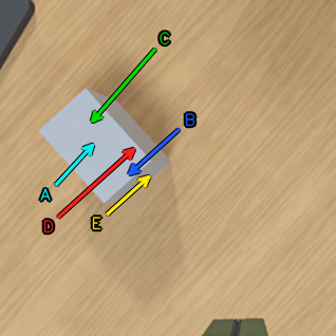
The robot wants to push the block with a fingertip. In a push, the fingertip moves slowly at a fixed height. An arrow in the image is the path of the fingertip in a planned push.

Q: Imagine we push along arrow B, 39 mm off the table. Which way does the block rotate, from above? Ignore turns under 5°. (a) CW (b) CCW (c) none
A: a
